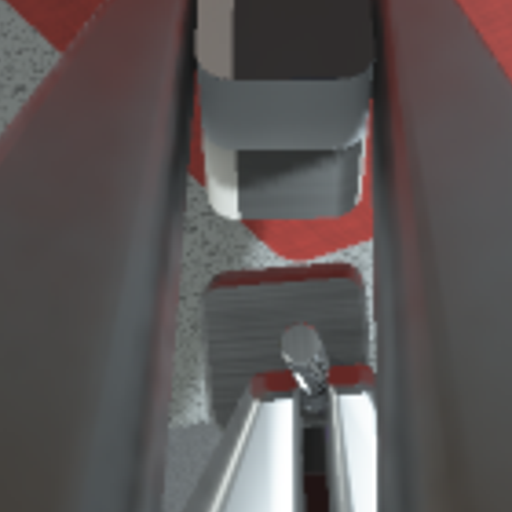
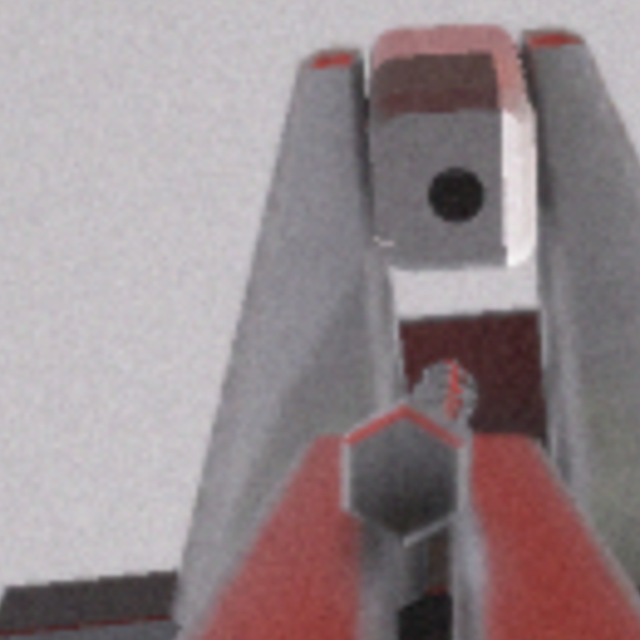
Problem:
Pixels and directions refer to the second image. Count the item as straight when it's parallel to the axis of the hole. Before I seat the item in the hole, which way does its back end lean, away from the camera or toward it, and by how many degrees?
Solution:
Toward the camera, by 18.8 degrees.

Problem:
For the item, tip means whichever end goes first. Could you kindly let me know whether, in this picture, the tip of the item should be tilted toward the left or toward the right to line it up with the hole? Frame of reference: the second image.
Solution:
The tip should be tilted toward the left.

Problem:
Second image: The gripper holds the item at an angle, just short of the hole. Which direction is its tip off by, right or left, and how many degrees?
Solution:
Right, 5.0 degrees

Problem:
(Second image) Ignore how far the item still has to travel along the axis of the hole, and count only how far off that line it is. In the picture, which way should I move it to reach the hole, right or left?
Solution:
right

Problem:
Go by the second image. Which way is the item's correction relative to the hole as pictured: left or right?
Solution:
Right

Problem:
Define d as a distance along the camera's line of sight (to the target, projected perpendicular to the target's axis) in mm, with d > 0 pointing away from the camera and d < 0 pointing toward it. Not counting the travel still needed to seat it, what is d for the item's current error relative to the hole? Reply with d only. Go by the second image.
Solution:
6.6

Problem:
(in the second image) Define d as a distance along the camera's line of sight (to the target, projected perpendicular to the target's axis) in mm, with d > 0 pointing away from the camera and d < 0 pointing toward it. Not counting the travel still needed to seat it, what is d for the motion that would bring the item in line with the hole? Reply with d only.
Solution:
-6.6
